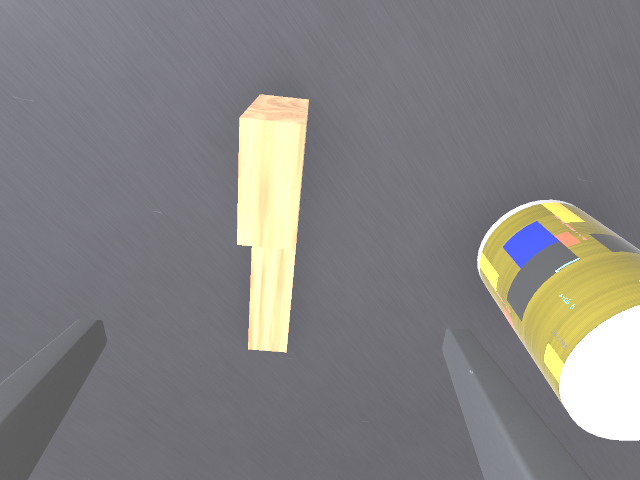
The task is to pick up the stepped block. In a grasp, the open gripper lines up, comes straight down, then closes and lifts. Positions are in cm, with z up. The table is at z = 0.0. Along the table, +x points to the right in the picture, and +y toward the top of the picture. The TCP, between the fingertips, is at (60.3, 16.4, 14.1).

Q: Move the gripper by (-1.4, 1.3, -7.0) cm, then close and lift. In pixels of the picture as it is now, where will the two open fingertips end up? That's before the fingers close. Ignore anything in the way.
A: (138, 201) and (372, 207)

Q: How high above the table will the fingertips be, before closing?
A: 7.1 cm

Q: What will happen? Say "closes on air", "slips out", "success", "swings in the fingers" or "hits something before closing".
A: closes on air

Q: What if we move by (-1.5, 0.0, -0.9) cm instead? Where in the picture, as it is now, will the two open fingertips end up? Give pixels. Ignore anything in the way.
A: (68, 313) and (388, 320)

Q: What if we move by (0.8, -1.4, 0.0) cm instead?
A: (141, 366) and (464, 373)

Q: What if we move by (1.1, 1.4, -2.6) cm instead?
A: (164, 247) and (461, 255)

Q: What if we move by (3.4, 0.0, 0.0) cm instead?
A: (220, 330) and (557, 338)
